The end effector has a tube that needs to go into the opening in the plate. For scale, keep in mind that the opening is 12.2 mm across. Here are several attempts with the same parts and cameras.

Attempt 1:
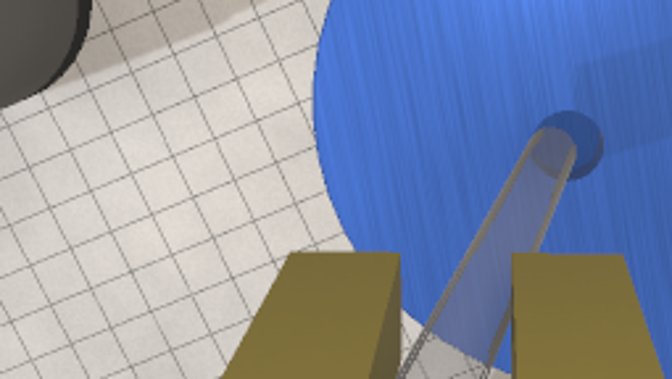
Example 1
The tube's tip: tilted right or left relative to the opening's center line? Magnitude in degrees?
Right, 14°
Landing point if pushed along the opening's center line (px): (551, 148)
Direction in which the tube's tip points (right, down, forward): [0.25, -0.22, 0.94]
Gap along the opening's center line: 1.2 mm

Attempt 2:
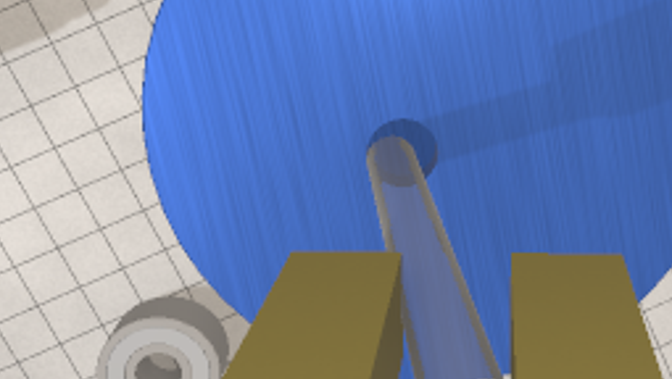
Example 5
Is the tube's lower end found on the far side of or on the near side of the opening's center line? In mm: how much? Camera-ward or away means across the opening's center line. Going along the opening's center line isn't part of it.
Far side, 0.2 mm
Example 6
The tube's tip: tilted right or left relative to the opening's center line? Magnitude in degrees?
Left, 7°
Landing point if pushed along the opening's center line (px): (391, 154)
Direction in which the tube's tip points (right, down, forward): [-0.20, -0.19, 0.96]
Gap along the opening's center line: 2.7 mm

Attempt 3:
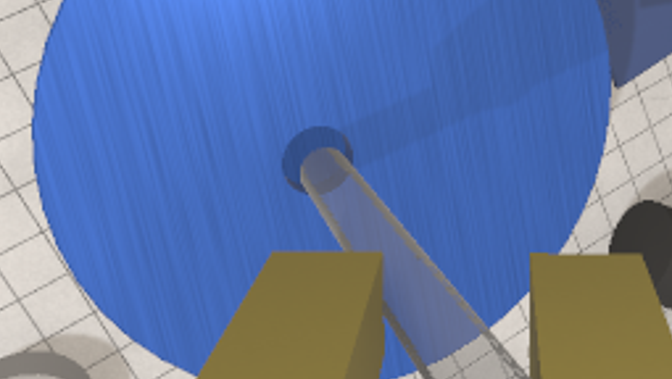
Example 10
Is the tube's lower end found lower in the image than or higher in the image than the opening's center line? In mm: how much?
Lower, 0.4 mm
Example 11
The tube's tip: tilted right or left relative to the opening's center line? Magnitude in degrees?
0°
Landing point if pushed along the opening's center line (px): (318, 163)
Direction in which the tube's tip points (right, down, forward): [-0.38, -0.15, 0.91]
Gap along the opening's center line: 4.6 mm

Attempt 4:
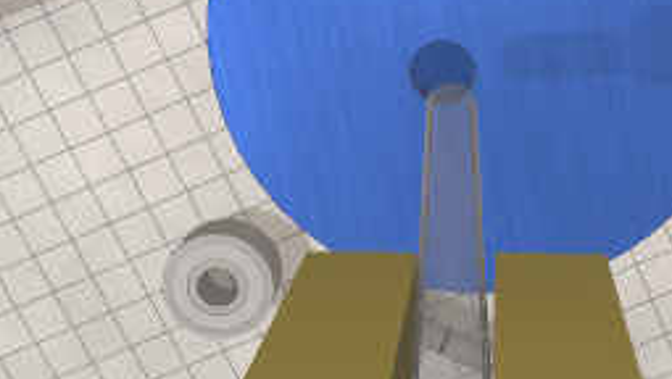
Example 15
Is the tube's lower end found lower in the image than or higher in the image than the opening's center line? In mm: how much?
Lower, 1.7 mm
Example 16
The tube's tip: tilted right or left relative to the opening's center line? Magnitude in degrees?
0°
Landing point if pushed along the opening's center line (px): (452, 81)
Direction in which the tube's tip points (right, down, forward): [-0.03, -0.39, 0.92]
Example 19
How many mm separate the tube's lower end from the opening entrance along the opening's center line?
Unclear when looking along the axis: probably 10 to 27 mm. A look from the side would help.

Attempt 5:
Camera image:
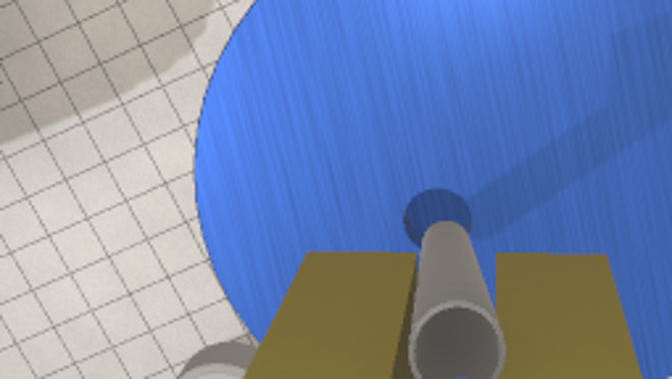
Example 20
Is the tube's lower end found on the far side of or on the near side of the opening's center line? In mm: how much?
Far side, 1.4 mm
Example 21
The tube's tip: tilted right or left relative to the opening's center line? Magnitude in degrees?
Left, 1°
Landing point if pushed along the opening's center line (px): (448, 229)
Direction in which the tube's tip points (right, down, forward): [-0.05, 0.13, 0.99]
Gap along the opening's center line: 6.4 mm

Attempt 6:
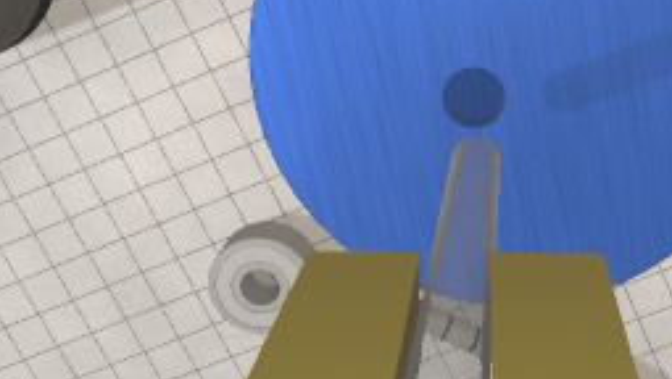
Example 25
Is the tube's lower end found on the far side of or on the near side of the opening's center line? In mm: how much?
Far side, 4.3 mm
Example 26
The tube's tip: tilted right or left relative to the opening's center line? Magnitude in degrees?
Right, 1°
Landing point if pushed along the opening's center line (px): (478, 119)
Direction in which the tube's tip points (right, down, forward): [0.04, -0.18, 0.98]
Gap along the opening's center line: 21.0 mm
